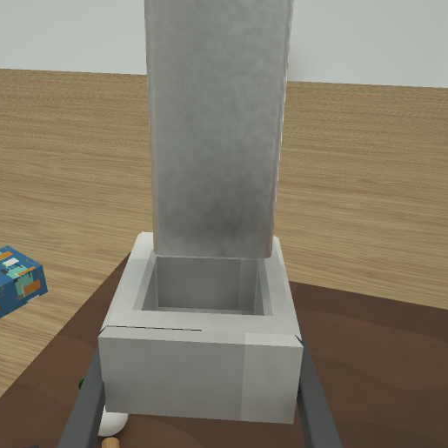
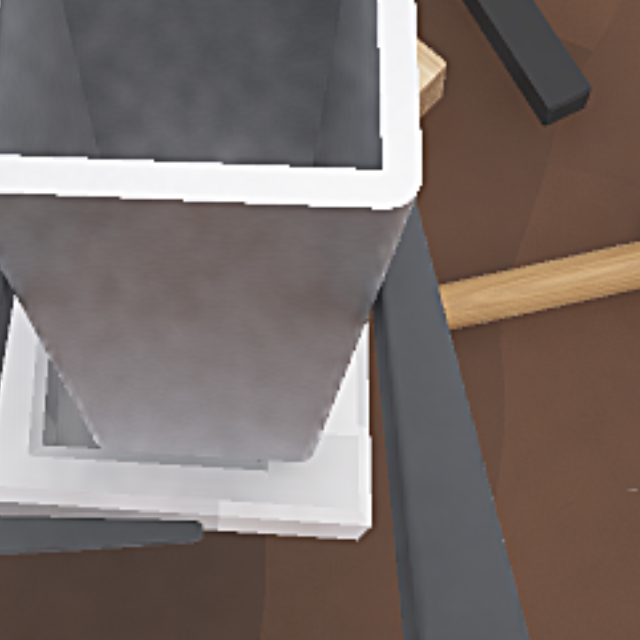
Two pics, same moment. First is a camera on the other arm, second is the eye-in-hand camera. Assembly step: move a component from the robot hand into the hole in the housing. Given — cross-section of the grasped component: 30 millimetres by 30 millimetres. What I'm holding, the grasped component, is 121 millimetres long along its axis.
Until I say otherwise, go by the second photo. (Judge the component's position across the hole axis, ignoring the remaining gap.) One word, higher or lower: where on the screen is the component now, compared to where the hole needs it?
lower
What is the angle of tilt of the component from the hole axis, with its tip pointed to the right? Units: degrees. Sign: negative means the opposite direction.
+1
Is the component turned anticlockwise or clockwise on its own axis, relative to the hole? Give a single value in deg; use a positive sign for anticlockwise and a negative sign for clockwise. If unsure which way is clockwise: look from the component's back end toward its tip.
0
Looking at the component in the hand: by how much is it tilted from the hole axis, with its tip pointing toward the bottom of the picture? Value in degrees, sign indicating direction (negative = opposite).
0
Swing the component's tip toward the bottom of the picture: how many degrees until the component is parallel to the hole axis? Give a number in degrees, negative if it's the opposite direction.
0
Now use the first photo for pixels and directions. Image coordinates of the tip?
[213, 231]
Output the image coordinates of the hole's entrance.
[204, 278]
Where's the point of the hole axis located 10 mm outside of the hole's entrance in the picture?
[205, 245]
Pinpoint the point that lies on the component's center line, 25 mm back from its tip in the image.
[215, 142]
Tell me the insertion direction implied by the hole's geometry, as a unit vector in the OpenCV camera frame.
[0.02, 0.89, 0.45]
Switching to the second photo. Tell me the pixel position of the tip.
[206, 342]
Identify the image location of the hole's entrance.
[152, 339]
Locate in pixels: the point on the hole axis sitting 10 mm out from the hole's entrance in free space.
[150, 325]
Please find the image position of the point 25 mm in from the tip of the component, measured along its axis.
[204, 301]
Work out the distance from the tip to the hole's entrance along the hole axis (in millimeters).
10.4
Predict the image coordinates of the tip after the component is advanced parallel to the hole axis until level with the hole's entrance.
[206, 356]
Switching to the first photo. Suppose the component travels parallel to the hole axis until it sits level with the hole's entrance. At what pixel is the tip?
[212, 264]
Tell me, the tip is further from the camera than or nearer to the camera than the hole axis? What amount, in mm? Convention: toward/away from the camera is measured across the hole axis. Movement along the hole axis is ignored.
7.9 mm further
